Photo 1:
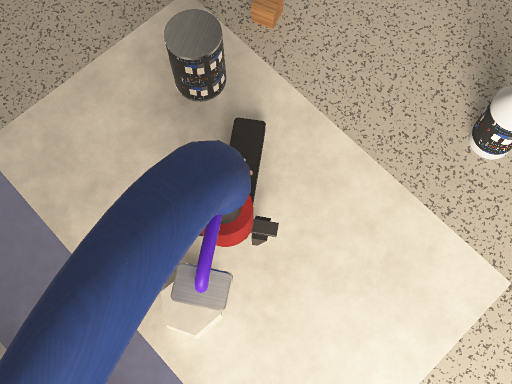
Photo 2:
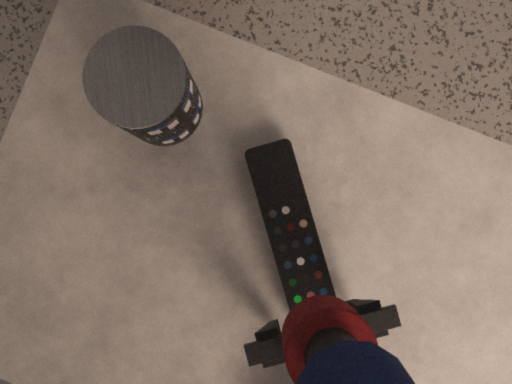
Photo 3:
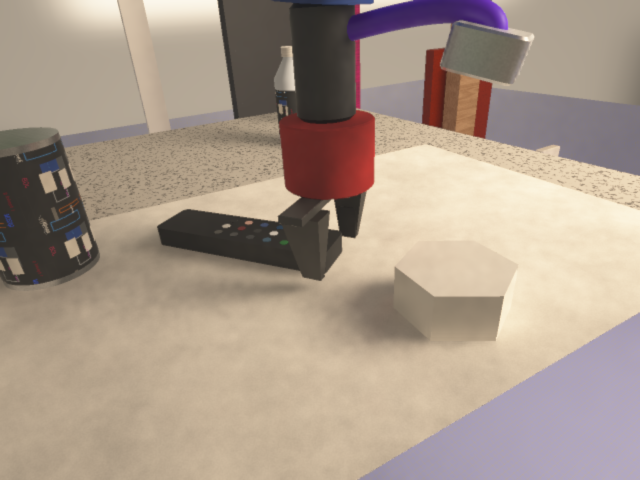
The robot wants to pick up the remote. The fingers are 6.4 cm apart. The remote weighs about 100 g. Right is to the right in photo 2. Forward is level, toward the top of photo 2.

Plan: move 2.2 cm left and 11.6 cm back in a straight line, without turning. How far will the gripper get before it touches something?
About 7.3 cm
